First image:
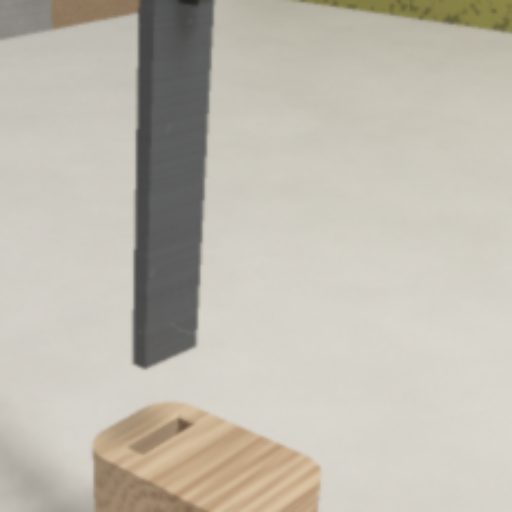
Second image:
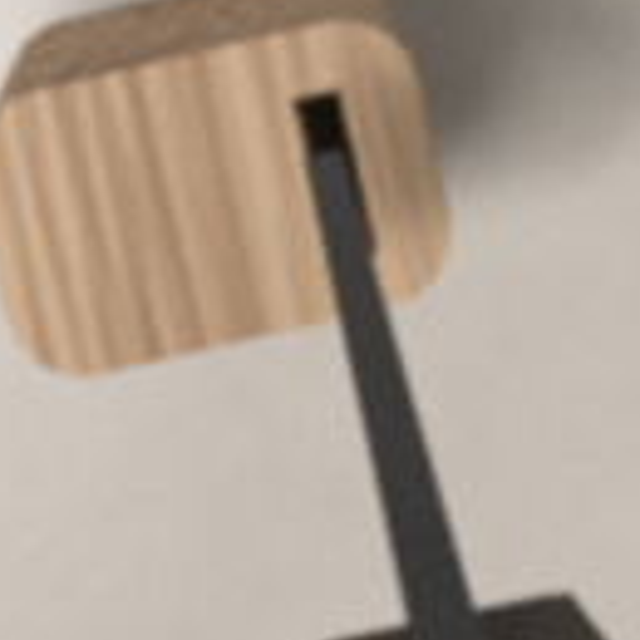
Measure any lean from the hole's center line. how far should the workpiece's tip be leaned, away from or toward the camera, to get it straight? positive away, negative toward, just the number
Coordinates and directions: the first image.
+3°
